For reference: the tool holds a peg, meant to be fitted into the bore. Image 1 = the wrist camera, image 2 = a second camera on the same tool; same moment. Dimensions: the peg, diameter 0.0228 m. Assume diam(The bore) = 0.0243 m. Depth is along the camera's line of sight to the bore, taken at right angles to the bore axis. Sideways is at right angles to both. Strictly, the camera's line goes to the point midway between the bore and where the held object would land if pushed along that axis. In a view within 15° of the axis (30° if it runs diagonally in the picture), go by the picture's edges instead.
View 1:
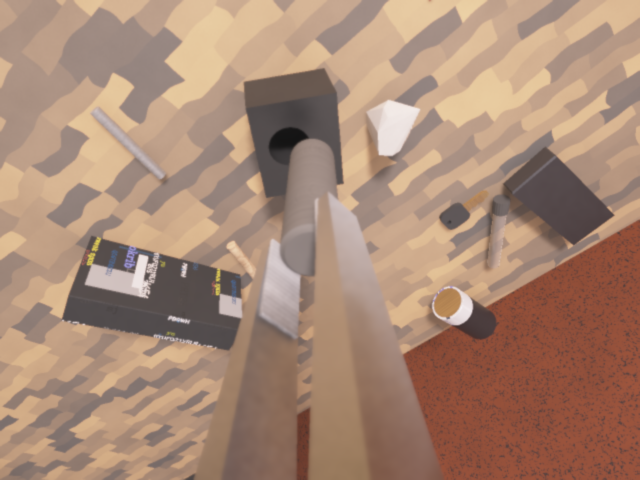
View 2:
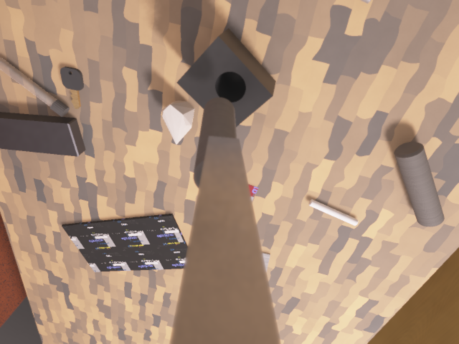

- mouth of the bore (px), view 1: [289, 146]
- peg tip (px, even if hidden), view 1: [312, 158]
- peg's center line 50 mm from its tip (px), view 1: [311, 204]
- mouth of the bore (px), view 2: [230, 87]
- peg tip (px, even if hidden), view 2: [219, 111]
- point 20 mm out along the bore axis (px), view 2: [225, 96]
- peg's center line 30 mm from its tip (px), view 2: [218, 129]
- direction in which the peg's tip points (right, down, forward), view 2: [0.00, -0.54, 0.84]
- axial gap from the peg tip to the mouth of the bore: 24.9 mm
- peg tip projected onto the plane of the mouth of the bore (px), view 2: [225, 99]
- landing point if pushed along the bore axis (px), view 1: [305, 136]
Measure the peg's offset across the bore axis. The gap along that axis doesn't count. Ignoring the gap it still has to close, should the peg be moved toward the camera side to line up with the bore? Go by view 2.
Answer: Yes
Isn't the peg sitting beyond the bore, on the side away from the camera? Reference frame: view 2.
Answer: Yes
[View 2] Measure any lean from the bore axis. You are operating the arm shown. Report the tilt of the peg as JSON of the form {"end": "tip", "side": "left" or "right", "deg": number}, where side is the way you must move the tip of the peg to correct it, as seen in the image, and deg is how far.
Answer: {"end": "tip", "side": "right", "deg": 10}
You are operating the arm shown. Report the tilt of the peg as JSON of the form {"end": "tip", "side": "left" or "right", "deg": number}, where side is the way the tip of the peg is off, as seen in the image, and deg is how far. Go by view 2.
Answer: {"end": "tip", "side": "left", "deg": 10}
